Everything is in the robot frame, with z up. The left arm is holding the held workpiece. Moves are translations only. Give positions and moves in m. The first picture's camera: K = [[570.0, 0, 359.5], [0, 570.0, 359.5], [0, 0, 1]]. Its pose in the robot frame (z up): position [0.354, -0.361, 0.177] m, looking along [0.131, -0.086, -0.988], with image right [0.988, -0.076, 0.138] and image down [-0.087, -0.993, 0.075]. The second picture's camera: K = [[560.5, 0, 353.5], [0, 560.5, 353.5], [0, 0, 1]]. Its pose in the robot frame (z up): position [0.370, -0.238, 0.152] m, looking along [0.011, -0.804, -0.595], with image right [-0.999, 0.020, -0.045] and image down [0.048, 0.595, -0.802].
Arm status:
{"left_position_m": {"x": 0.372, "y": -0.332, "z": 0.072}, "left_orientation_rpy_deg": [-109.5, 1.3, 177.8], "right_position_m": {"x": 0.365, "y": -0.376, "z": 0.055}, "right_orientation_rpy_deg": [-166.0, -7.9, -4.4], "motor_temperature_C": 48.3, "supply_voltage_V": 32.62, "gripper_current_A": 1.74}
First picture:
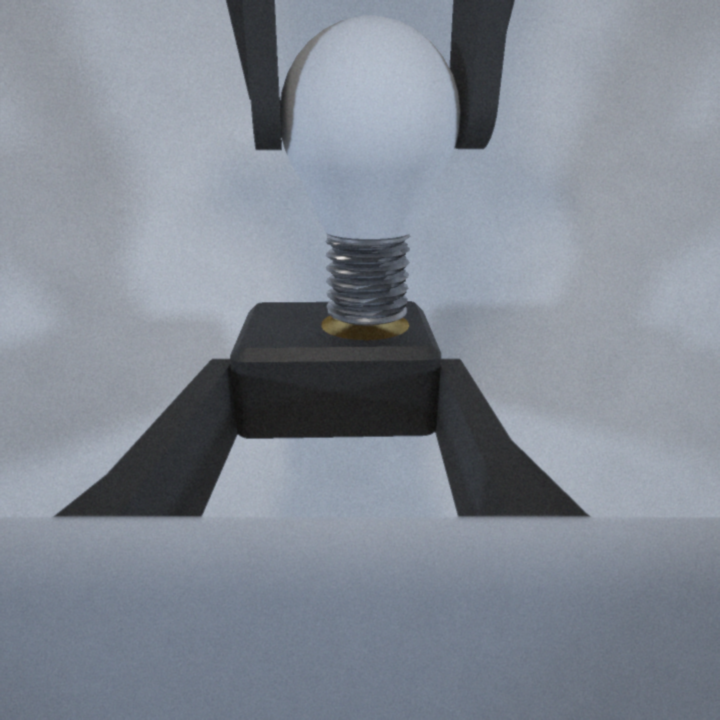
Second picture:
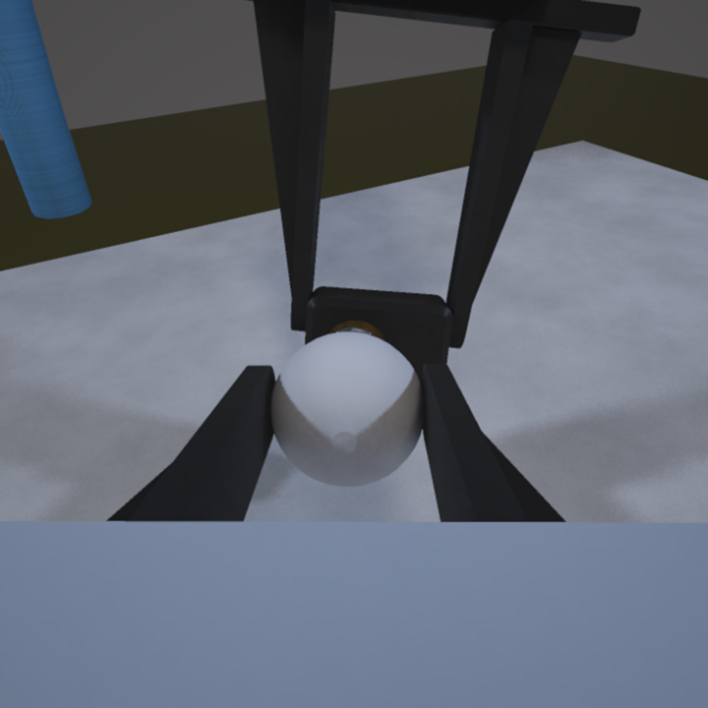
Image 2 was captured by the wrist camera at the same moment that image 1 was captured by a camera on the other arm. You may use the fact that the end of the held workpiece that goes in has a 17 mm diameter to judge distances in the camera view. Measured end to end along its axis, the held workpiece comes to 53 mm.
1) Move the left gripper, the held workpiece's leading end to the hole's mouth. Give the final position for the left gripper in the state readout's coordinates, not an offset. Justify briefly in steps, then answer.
Now at {"x": 0.372, "y": -0.332, "z": 0.072}
Move by {"x": -0.001, "y": -0.002, "z": -0.001}
x: 0.372 - 0.001 = 0.371
y: -0.332 - 0.002 = -0.334
z: 0.072 - 0.001 = 0.071
=> {"x": 0.371, "y": -0.334, "z": 0.071}

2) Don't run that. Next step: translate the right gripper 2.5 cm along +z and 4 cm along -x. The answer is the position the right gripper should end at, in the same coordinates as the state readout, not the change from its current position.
{"x": 0.325, "y": -0.376, "z": 0.080}
